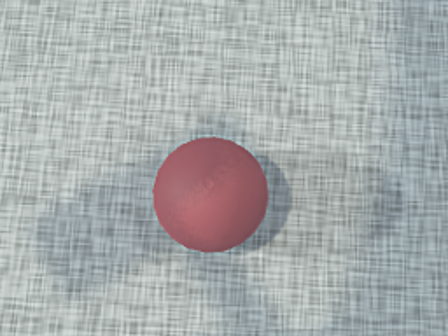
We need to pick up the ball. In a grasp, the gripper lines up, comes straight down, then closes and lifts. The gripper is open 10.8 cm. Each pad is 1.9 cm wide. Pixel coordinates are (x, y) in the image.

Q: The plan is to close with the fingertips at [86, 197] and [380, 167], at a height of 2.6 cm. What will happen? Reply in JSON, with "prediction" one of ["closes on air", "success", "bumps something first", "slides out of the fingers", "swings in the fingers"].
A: {"prediction": "success"}
